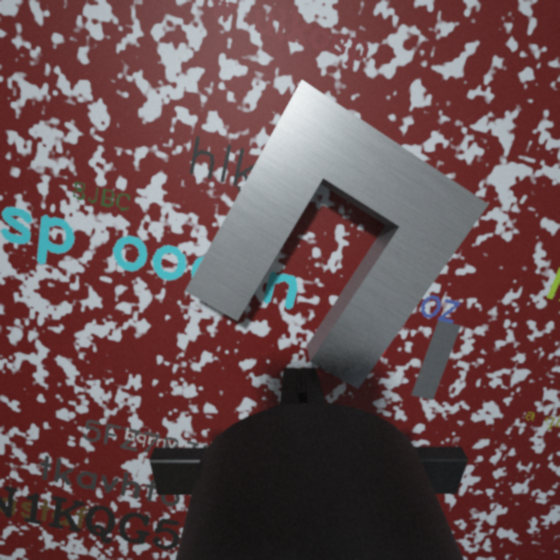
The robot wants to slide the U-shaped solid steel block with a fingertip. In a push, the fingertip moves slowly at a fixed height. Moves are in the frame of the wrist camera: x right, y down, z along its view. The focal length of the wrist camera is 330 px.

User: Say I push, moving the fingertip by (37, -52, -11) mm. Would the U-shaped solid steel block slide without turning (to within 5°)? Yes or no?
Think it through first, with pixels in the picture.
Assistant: The push goes from (299, 375) to (377, 273).
In the picture, it goes mostly up.
The center of mass is at (336, 235).
The push's line passes right of the center of mass.
Pushing up, right of the center of mass, turns it counterclockwise.
Answer: No
